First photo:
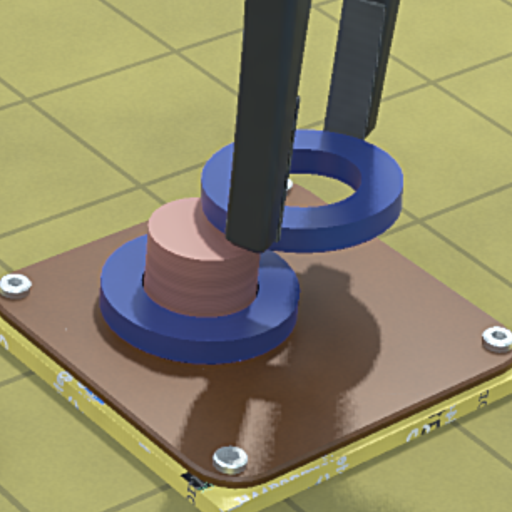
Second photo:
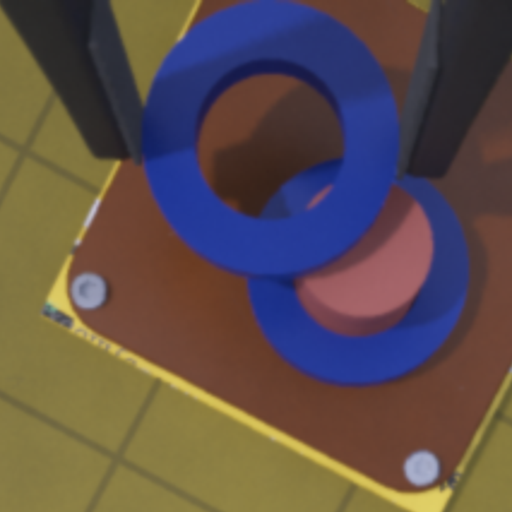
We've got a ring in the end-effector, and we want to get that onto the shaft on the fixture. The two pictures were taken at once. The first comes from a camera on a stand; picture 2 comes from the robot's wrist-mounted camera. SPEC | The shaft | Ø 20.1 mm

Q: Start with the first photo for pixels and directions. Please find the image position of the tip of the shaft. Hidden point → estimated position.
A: [205, 228]

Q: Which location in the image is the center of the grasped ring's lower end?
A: [301, 202]

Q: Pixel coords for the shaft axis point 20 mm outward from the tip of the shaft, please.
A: [214, 130]

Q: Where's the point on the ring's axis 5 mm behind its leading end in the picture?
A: [302, 178]

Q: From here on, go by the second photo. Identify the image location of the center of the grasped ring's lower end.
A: [271, 152]

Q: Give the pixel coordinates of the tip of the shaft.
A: [363, 246]

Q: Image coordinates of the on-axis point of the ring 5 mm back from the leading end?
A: [270, 140]

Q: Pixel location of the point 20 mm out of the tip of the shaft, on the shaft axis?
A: [377, 194]

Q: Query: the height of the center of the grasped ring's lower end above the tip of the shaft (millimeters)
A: 1.8 mm

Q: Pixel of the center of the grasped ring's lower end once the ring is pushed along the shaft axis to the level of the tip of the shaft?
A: [271, 157]

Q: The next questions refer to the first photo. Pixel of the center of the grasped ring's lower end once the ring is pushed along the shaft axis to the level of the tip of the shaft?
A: [300, 211]

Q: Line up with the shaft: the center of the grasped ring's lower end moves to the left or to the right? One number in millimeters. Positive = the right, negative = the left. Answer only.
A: -16.4

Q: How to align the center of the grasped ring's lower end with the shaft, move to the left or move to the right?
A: left

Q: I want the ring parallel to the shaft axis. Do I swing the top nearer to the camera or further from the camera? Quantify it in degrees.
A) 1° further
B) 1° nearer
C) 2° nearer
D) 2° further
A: C

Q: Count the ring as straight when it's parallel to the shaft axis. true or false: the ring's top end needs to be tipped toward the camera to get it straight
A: true

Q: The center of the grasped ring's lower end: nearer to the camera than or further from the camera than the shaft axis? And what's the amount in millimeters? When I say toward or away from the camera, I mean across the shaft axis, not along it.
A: further, 8.7 mm

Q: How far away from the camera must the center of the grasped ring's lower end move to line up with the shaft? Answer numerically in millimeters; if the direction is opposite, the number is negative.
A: -8.7

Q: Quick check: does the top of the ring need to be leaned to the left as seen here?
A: No.

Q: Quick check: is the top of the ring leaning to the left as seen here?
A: Yes.

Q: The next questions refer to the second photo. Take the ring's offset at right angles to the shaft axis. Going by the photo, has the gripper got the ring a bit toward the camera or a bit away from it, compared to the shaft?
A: A bit away from the camera, 11.5 mm.

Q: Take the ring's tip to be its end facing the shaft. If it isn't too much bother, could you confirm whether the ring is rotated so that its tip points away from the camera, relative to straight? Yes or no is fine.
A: Yes

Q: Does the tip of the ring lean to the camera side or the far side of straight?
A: It leans to the far side, by 5°.
